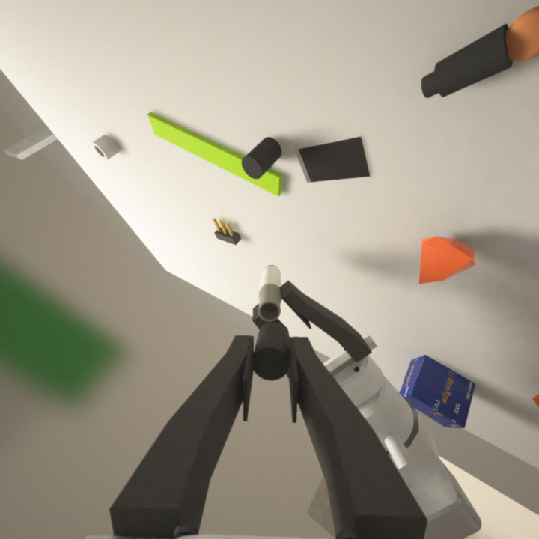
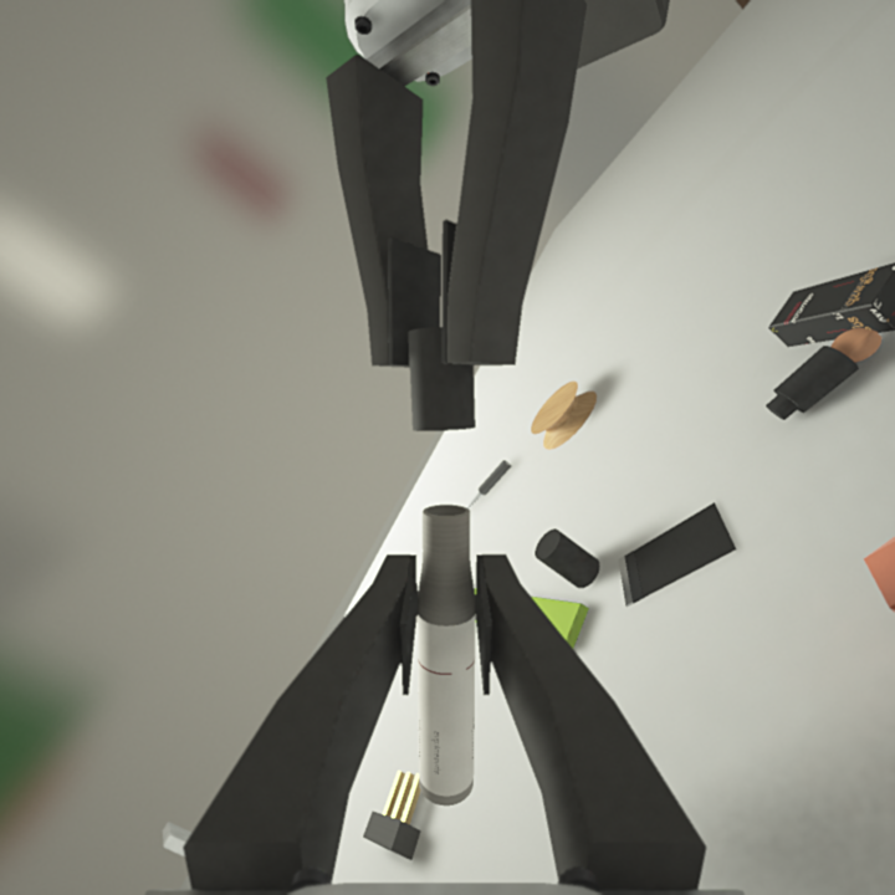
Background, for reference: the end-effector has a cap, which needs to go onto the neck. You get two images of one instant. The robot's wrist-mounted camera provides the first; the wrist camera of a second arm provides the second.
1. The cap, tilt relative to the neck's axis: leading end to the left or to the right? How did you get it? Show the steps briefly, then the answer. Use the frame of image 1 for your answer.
Leading end at [273, 336]
20 mm back along its center line: [271, 354]
If it were straight, that would be at [273, 354]
The difference has a component of 1.8 px to the left
At about 1.79 px/mm, that's 1.8 / 1.79 = 1.0 mm
Its back end leans asin(1.0 / 20) = 3° that way, so its leading end points to the right
=> right
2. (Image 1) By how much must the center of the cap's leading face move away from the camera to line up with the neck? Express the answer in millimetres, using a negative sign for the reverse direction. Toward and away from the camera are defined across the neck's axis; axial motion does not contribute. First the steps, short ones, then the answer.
Image 1: leading end at [273, 336], neck at [269, 311]
Image 2: leading end at [444, 429], neck at [446, 510]
Let g be the gap along the axis, d the offset away from image 1's camera, and s the offset to the right in image 1
s ≈ 3.3 mm
In image 1 it looks 15.3 mm out along the axis: 0.4 g + 0.92 d - 0.02 s = 15.3
In image 2 it looks 25.1 mm out along the axis: 0.96 g - 0.21 d - 0.18 s = 25.1
Solving: g = 27.8 mm, d = 4.6 mm
=> -4.6
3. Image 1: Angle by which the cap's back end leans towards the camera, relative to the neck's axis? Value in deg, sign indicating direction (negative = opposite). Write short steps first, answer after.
If it were straight, the cap would be seen about 29° from end-on
It's seen about 29° from end-on
Its back end leans 29 - 29 = 0°
=> 0
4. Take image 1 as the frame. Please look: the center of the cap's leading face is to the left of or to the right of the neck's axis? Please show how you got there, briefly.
Leading end at [273, 336], neck at [269, 311]
Gap along the axis ≈ 27.8 mm
Pushed straight on, it lands at [273, 317]
Its miss has a component of 4.5 px to the right
Scale that way ≈ 1.37 px/mm
Offset = 4.5 / 1.37 = 3.3 mm
=> right
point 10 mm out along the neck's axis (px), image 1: [269, 317]
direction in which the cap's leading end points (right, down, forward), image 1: [0.07, -0.25, 0.97]
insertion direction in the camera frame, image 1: [0.02, -0.26, 0.97]
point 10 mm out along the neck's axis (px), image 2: [446, 480]
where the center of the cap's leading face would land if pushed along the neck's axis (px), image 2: [444, 515]
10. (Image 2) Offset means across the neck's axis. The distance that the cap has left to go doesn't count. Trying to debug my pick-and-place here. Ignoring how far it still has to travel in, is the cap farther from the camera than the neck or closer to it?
Closer
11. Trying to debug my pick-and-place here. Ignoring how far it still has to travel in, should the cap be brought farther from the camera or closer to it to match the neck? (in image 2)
Farther
